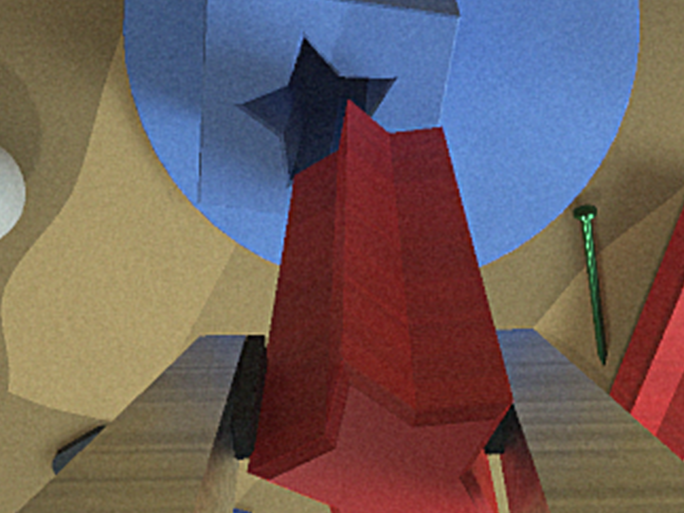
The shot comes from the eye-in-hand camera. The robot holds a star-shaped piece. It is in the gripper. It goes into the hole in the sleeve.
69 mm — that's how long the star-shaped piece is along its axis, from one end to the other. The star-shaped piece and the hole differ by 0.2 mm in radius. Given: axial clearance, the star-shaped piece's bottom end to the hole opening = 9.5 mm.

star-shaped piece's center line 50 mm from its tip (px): (384, 352)

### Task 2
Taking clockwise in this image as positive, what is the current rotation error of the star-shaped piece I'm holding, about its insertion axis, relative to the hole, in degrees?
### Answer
-9°

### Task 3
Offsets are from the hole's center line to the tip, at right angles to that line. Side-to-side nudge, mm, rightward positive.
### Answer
-10.0 mm

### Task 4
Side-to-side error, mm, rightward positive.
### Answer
10.0 mm

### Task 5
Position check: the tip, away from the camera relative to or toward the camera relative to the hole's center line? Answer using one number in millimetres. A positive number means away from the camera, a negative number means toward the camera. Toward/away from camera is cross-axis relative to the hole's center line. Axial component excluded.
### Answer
+4.1

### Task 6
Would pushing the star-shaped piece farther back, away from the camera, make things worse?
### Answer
Yes

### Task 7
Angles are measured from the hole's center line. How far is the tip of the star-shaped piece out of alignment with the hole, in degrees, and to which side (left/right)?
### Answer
2 degrees, left

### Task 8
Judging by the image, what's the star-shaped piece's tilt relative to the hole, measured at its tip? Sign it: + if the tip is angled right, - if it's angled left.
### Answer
-2°

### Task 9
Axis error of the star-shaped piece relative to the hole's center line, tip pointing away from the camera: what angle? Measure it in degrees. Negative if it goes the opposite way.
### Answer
+1
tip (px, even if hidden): (375, 171)
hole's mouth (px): (320, 116)
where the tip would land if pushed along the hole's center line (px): (376, 148)
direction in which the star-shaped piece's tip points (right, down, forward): [0.00, -0.51, 0.86]
